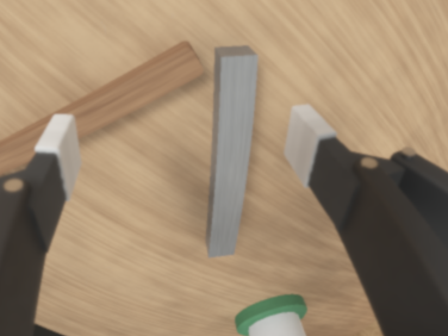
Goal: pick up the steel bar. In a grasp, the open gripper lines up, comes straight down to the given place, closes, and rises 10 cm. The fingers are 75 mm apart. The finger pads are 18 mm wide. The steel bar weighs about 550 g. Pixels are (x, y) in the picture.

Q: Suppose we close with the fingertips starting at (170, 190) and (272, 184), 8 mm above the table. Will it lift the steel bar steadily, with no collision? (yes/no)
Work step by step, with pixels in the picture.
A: Way in: clear.
The fingers overlap it by 12 mm from their tips.
Width at the pads: 21 mm
Once gripped, the pads press on it head-on.
Weight: about 550 g
Center of mass: (228, 171), 18 mm horizontally from the middle of where it's gripped
The pads can hold that.
Answer: yes
